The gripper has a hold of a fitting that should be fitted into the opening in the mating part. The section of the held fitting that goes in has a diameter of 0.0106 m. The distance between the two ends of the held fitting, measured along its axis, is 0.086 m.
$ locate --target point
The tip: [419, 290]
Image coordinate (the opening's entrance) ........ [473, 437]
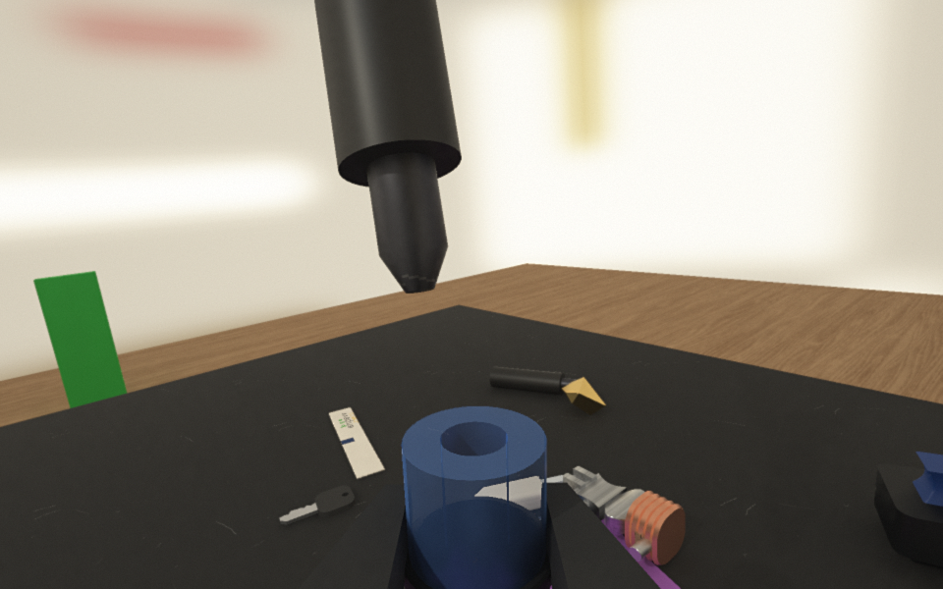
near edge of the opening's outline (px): [476, 456]
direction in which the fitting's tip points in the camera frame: [0.16, 0.98, -0.08]
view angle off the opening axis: 61 degrees
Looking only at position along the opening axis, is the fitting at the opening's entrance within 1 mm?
no
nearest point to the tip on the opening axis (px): [468, 284]
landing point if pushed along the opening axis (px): [428, 450]
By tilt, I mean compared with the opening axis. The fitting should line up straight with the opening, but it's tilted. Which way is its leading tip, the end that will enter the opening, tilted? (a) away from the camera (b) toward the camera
b
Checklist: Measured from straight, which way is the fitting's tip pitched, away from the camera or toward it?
The tip is pitched 17° toward the camera.
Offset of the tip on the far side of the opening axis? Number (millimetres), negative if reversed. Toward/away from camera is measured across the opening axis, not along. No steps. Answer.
-3.3
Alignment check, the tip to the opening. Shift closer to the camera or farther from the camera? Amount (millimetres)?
farther, 3.3 mm
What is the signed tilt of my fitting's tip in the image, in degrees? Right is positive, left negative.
6°
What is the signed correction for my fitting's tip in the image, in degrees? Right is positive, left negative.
-6°
